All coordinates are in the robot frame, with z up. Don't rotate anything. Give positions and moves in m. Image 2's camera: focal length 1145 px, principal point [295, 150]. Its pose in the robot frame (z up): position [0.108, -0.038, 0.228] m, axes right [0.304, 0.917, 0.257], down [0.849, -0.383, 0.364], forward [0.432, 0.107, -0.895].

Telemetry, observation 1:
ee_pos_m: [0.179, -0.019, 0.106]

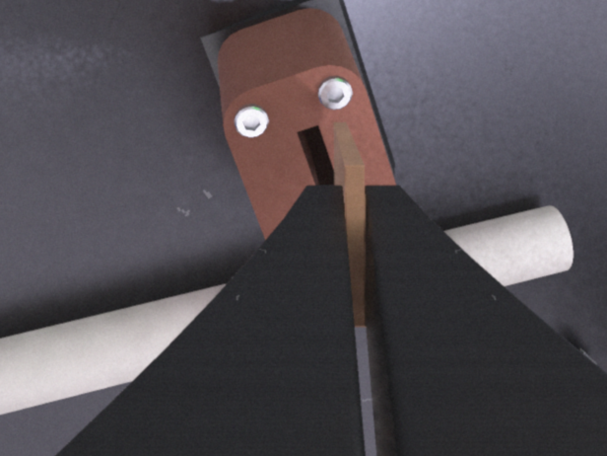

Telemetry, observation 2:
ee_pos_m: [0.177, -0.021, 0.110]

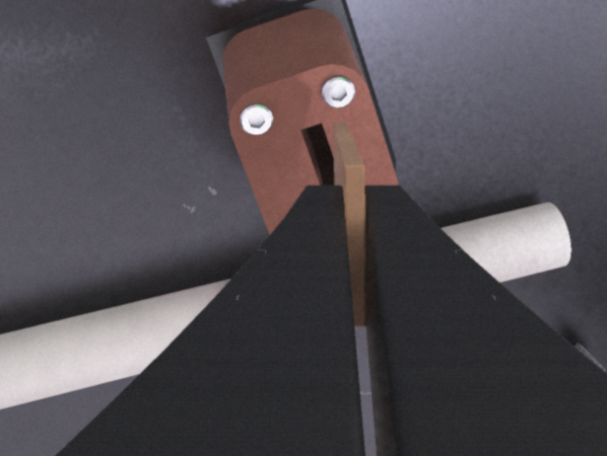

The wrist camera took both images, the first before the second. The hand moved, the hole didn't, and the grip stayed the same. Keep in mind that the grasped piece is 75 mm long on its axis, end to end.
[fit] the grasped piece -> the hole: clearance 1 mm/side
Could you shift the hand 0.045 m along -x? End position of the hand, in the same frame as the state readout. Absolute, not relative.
[0.132, -0.021, 0.110]
